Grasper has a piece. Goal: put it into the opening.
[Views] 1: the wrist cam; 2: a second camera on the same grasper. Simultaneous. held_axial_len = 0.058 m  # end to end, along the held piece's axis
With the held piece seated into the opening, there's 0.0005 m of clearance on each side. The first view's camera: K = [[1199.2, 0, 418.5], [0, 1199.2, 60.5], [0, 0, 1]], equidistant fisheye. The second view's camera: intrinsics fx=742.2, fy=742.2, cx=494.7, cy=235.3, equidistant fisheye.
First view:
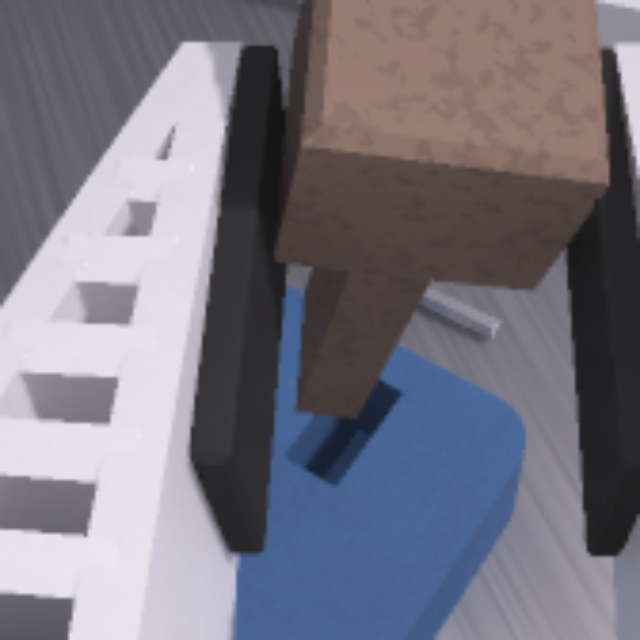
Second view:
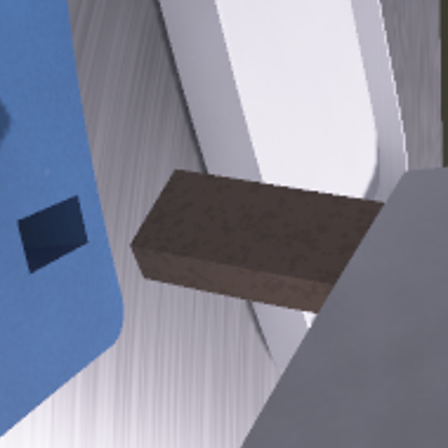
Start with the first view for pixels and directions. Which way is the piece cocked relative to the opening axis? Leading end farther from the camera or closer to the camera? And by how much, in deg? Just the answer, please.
10° farther

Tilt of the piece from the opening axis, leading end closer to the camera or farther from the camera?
Farther

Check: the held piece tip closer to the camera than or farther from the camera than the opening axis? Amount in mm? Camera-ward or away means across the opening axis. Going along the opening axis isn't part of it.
1 mm closer

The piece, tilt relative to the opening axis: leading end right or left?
Left

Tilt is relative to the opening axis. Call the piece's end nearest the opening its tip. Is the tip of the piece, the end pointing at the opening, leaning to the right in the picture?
No

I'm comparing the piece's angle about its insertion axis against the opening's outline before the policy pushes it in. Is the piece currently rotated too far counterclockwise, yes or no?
Yes.

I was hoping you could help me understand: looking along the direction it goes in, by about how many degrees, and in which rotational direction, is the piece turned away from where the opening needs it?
31° counterclockwise
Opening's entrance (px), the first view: (343, 424)
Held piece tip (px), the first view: (329, 355)
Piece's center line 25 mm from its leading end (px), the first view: (371, 252)
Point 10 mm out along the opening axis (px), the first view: (338, 385)
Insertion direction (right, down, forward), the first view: [0.01, 0.68, 0.74]
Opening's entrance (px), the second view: (54, 232)
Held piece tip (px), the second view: (157, 222)
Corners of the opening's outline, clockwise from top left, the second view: (16, 220), (77, 194), (88, 242), (30, 274)
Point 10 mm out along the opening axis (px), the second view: (110, 226)
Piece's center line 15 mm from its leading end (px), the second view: (265, 242)
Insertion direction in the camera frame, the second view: [-0.99, 0.08, 0.10]
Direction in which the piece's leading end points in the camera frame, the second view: [-0.99, -0.16, 0.03]
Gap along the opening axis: 18 mm
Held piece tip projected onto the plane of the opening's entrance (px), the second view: (51, 233)
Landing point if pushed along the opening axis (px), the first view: (339, 429)

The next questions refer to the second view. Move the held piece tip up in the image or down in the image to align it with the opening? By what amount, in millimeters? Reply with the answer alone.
0 mm

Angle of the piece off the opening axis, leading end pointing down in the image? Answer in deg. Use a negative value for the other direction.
-14

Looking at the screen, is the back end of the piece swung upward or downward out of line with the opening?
downward
